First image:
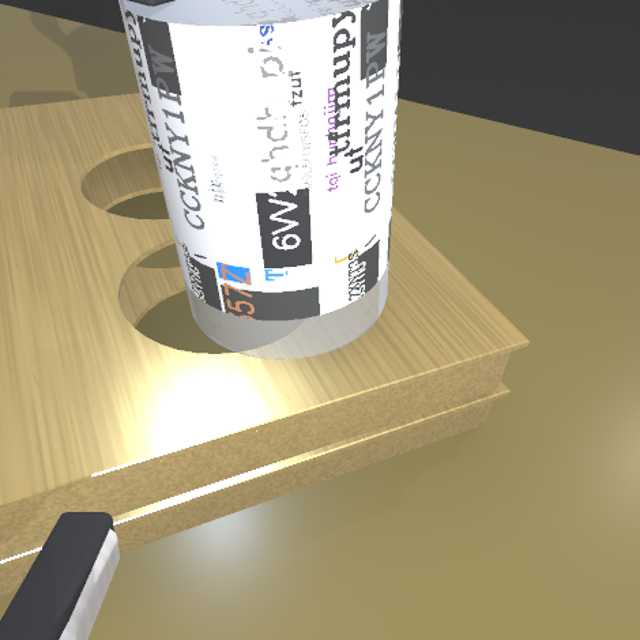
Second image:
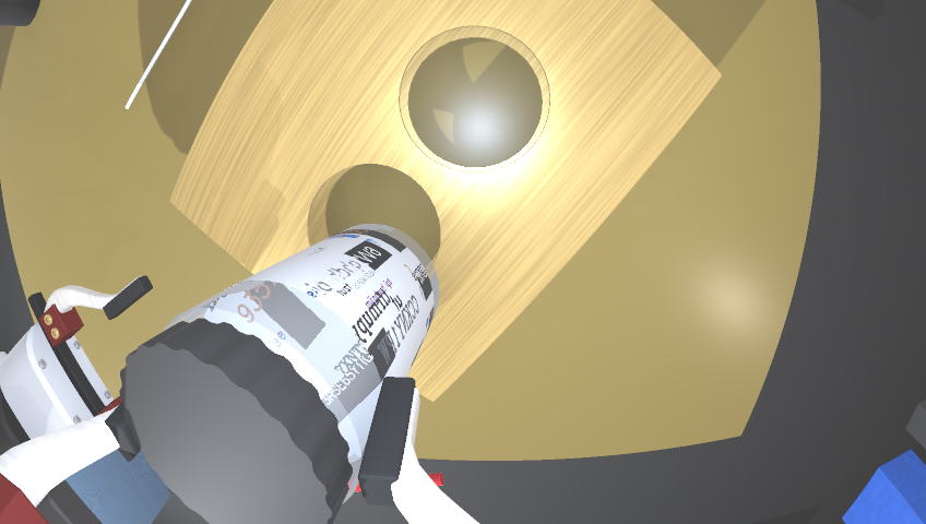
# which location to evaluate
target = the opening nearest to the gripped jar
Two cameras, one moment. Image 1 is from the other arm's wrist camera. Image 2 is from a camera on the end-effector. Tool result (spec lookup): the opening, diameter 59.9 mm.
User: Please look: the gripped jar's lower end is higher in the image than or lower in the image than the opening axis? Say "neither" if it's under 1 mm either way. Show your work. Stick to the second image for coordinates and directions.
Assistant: Leading end at [376, 286], opening at [371, 233]
Gap along the axis ≈ 4.5 mm
Pushed straight in, it lands at [378, 283]
Its miss has a component of 49.3 px toward the bottom of the picture
Scale that way ≈ 2.19 px/mm
Offset = 49.3 / 2.19 = 22.5 mm
So: Lower

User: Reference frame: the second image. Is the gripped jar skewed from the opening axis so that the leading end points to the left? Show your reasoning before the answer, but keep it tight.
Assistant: Leading end at [376, 286]
50 mm back along its center line: [329, 335]
If it were straight, that would be at [339, 346]
The difference has a component of 9.1 px to the left
At about 2.88 px/mm, that's 9.1 / 2.88 = 3.2 mm
Its back end leans asin(3.2 / 50) = 4° that way, so its leading end points to the right
So: No

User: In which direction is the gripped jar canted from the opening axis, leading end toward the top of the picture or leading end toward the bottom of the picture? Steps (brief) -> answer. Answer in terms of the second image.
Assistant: Leading end at [376, 286]
50 mm back along its center line: [329, 335]
If it were straight, that would be at [339, 346]
The difference has a component of 10.3 px toward the top of the picture
At about 2.72 px/mm, that's 10.3 / 2.72 = 3.8 mm
Its back end leans asin(3.8 / 50) = 4° that way, so its leading end points toward the bottom of the picture
So: Down

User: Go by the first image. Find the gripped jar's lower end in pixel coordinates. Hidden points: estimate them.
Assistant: [288, 294]

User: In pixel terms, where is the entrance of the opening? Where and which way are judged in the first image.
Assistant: [220, 284]

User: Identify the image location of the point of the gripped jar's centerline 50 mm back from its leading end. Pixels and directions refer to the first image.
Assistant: [274, 129]

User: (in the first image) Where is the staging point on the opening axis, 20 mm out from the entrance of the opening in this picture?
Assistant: [217, 228]

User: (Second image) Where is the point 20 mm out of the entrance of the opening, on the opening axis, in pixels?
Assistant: [357, 247]

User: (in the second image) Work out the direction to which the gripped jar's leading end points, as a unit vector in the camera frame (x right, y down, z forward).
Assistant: [0.11, -0.25, 0.96]

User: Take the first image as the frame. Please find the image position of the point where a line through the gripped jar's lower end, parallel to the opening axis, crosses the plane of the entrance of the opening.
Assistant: [288, 306]
